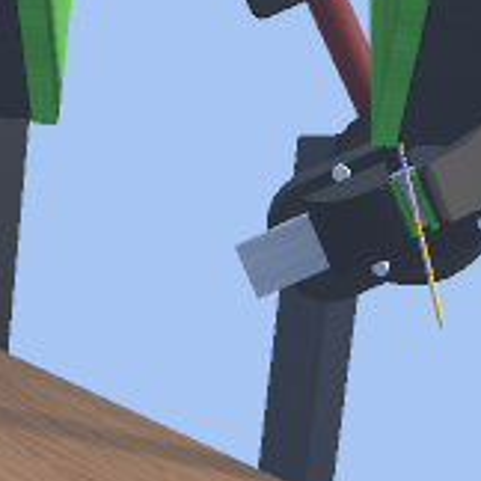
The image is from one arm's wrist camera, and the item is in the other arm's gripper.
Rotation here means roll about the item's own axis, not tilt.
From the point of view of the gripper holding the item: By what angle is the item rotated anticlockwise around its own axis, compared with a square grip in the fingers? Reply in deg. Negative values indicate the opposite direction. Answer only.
9
